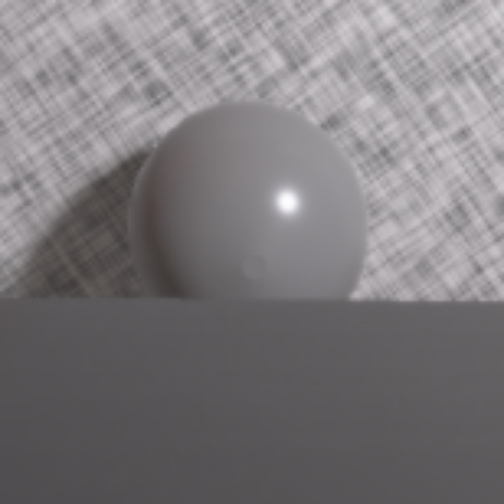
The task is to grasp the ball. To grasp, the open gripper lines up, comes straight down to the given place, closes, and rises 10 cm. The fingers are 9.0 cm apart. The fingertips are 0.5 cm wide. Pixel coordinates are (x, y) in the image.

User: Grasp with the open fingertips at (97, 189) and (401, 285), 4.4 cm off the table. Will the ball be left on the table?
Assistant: No
